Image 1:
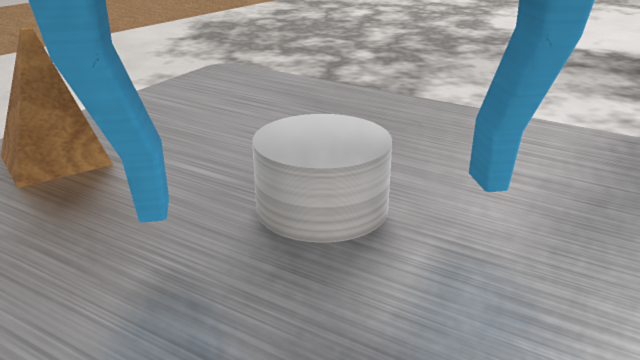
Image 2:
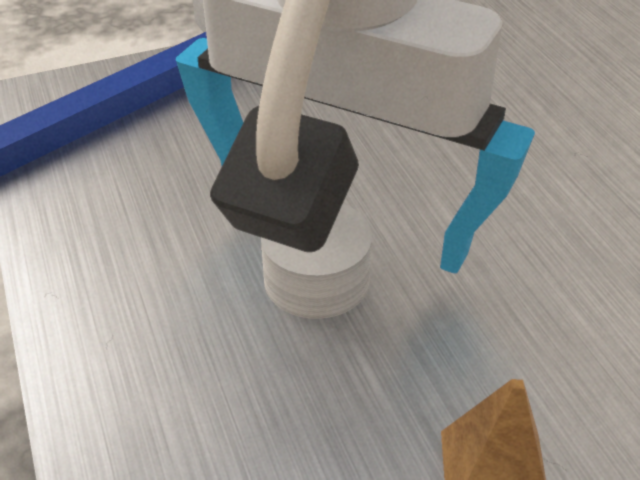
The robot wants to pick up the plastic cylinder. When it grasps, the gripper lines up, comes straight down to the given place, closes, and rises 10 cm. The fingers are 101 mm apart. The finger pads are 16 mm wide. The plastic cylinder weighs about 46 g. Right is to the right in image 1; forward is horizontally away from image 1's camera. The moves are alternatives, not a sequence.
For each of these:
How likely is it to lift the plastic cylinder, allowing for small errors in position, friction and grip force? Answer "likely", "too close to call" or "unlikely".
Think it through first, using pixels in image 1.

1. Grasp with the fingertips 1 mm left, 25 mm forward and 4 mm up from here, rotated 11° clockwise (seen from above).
Open fingertips: (184, 150) and (466, 153)
Their height above the table: 21 mm
Way in: clear.
The fingers overlap it by 6 mm from their tips.
Width at the pads: 48 mm
Once gripped, the pads press on it head-on.
Weight: about 46 g
Center of mass: (322, 173), 2 mm horizontally from the middle of where it's gripped
The pads can hold that.
Answer: likely

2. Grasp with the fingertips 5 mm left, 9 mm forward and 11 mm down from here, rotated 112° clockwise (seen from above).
Open fingertips: (272, 301) and (339, 151)
Their height above the table: 6 mm
Way in: clear.
The fingers overlap it by 21 mm from their tips.
Width at the pads: 48 mm
Once gripped, the pads press on it head-on.
Weight: about 46 g
Center of mass: (322, 173), 0 mm horizontally from the middle of where it's gripped
The pads can hold that.
Answer: likely
